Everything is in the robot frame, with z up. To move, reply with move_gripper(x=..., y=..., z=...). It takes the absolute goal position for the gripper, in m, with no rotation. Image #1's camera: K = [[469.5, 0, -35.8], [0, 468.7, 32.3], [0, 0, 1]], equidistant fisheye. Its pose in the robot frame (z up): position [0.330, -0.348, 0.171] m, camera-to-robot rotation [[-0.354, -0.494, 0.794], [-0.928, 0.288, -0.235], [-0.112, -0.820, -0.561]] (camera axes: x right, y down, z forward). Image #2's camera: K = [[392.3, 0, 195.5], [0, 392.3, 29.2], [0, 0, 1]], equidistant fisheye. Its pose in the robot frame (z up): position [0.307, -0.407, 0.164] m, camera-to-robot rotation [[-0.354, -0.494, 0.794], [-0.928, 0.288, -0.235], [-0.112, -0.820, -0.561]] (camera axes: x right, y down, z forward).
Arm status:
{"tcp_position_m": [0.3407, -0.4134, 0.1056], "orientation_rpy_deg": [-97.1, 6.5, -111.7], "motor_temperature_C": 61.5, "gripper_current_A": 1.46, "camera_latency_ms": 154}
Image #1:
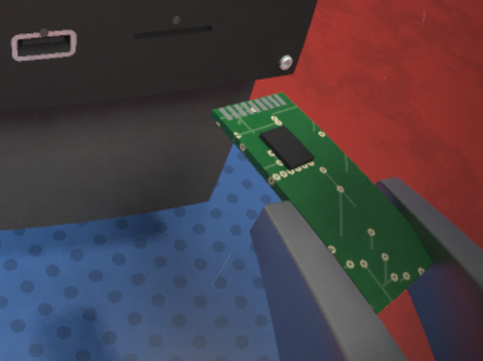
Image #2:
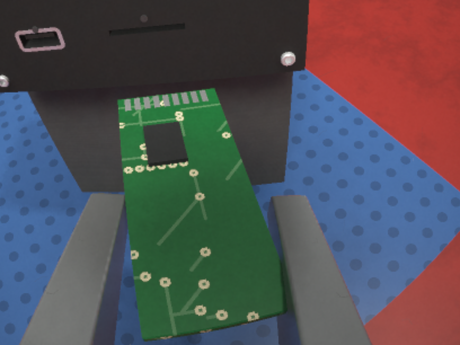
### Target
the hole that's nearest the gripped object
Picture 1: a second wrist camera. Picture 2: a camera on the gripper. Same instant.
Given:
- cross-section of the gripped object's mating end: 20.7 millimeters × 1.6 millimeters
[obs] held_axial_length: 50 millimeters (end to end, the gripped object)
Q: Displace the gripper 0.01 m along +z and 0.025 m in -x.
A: move_gripper(x=0.3157, y=-0.4134, z=0.1156)
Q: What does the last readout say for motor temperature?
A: 61.5 C
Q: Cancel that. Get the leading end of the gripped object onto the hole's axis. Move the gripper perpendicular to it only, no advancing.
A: move_gripper(x=0.3433, y=-0.4067, z=0.1052)
